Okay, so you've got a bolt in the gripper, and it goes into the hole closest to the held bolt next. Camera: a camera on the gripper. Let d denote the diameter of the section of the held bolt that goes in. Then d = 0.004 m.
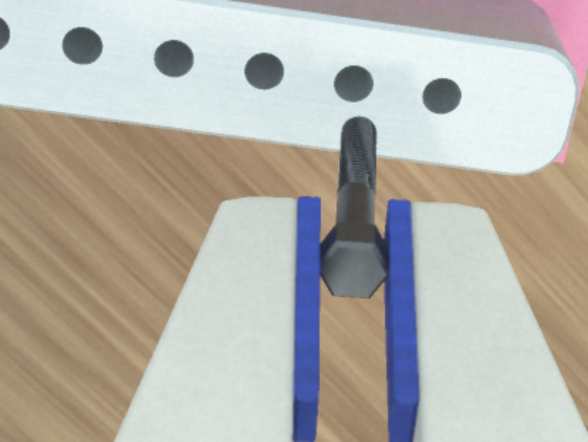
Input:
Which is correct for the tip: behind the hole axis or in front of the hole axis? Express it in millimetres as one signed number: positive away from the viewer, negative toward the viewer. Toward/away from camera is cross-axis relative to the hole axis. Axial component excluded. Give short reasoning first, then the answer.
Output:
Tip at (359, 131), hole at (353, 83)
Gap along the axis ≈ 12.4 mm
Pushed straight in, it lands at (352, 88)
Its miss has a component of 4.4 px away from the viewer
Scale that way ≈ 7.94 px/mm
Offset = 4.4 / 7.94 = 0.6 mm
Answer: 0.6
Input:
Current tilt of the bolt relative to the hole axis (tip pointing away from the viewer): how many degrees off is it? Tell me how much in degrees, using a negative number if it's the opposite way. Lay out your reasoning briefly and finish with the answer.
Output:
If it were straight, the bolt would be seen about 24° from end-on
It's seen about 28° from end-on
Its tail end leans 28 - 24 = 4° away from the viewer, so its tip points toward the viewer
Answer: -4
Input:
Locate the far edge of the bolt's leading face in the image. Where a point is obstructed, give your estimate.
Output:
(361, 147)
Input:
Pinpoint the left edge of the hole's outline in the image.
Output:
(333, 86)
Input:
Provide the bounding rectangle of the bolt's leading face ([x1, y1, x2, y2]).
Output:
[340, 115, 377, 147]
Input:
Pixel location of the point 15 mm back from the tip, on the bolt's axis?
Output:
(356, 201)
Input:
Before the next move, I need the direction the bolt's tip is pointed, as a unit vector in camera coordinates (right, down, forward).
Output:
[0.03, -0.49, 0.87]
